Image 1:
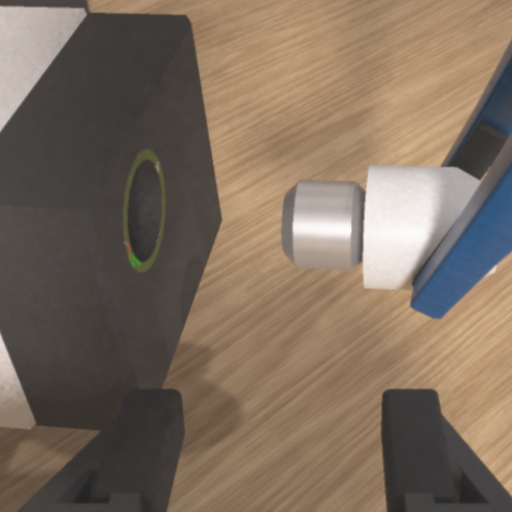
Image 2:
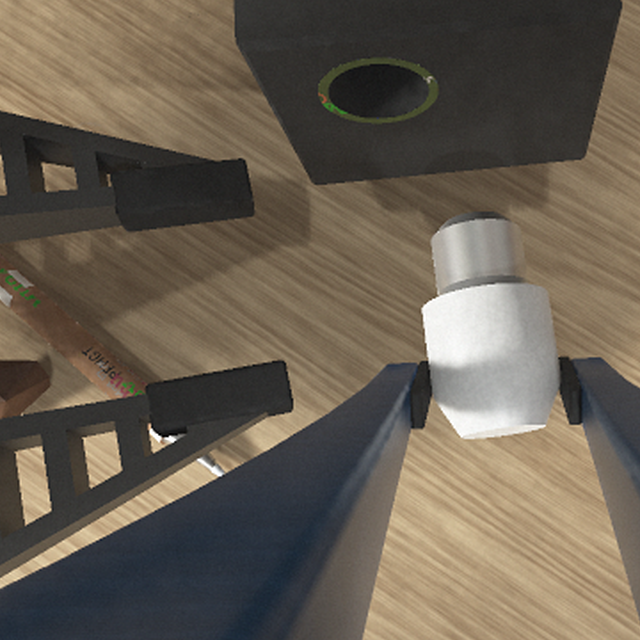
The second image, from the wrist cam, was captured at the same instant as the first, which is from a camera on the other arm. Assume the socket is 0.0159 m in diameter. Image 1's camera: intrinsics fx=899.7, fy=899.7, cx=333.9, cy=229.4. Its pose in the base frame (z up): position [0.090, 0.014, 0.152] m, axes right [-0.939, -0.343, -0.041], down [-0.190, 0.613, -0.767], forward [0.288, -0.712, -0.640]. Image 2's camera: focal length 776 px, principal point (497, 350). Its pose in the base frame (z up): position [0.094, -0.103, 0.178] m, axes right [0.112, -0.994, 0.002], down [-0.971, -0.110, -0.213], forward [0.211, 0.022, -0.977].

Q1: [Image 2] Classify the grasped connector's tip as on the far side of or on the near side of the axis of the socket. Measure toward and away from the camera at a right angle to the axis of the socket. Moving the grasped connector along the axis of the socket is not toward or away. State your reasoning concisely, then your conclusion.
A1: Image 2: tip at (474, 223), socket at (379, 92)
Image 1: tip at (286, 222), socket at (145, 210)
Let g be the gap along the axis, d the offset away from image 2's camera, and s the offset to the right in image 2
s ≈ 13.5 mm
In image 2 it looks 21.6 mm out along the axis: 0.86 g + 0.52 d - 0.03 s = 21.6
In image 1 it looks 0.8 mm across the axis (down is positive): 0.8 d - 0.6 s = 0.8
Solving: g = 18.9 mm, d = 11.1 mm
So: Far side
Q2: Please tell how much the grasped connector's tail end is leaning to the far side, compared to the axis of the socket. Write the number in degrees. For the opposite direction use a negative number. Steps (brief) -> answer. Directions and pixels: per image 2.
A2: If it were straight, the grasped connector would be seen about 68° from end-on
It's seen about 69° from end-on
Its tail end leans 69 - 68 = 1° to the far side, so its tip points to the near side
So: 1
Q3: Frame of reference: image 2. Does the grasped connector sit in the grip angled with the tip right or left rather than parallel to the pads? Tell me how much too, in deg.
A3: Left, 6°
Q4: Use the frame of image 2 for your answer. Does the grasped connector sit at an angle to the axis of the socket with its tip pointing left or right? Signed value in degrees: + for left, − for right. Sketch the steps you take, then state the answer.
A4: Tip at (474, 223)
30 mm back along its center line: (498, 397)
If it were straight, that would be at (492, 398)
The difference has a component of 6.4 px right
At about 6.19 px/mm, that's 6.4 / 6.19 = 1.0 mm
Its tail end leans asin(1.0 / 30) = 2° that way, so its tip points left
So: 2
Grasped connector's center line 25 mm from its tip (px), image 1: (432, 229)
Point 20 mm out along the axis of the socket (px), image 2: (388, 210)
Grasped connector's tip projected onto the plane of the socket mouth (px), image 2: (463, 122)
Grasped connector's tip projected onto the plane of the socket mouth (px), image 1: (179, 217)
